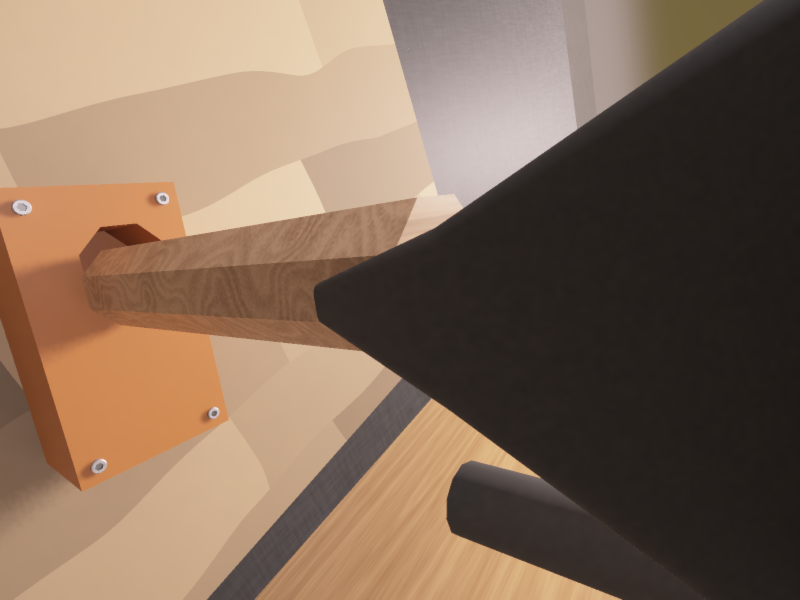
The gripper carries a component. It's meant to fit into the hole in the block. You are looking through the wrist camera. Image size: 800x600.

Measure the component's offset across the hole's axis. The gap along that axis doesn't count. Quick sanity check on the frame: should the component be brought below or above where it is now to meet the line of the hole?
Above
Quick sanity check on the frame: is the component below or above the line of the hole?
Below
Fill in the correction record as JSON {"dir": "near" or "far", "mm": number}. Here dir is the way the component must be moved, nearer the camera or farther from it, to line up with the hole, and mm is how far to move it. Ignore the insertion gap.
{"dir": "far", "mm": 2.7}
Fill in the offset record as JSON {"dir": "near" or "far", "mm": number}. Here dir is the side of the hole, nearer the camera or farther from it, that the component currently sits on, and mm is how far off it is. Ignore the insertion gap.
{"dir": "near", "mm": 2.7}
